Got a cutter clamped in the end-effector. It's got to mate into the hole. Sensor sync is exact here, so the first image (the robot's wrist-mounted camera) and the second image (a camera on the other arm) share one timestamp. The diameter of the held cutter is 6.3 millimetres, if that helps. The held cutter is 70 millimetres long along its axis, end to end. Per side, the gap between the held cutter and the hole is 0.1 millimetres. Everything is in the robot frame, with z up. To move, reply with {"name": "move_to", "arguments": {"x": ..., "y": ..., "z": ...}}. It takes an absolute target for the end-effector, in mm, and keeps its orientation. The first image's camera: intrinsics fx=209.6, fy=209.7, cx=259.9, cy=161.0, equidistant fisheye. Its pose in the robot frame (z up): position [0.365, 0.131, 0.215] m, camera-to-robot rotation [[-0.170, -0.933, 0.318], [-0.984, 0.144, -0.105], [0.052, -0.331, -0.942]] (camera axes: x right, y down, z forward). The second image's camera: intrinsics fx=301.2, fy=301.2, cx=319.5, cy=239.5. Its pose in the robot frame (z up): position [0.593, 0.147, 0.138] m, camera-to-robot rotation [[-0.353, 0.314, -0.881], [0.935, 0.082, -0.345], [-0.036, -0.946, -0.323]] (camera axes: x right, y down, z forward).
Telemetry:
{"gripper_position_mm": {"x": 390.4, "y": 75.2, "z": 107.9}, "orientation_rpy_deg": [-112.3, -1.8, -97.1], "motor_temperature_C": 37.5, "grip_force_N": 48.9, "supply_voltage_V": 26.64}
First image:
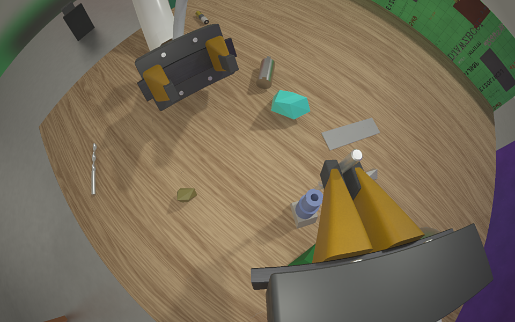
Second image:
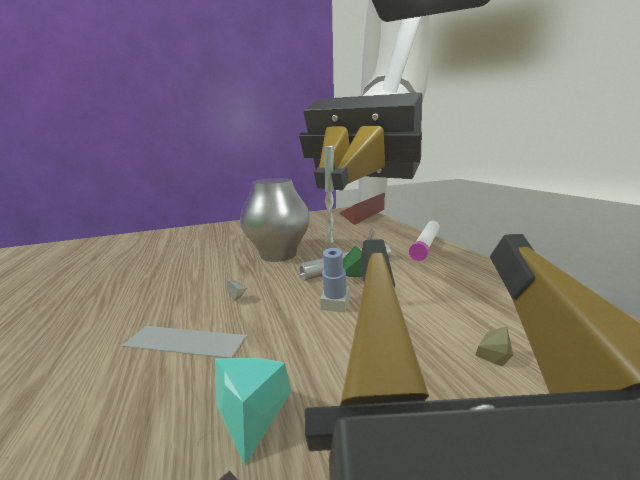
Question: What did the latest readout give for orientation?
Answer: [-112.3, -1.8, -97.1]
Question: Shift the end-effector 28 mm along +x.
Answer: {"name": "move_to", "arguments": {"x": 418.4, "y": 75.2, "z": 107.9}}
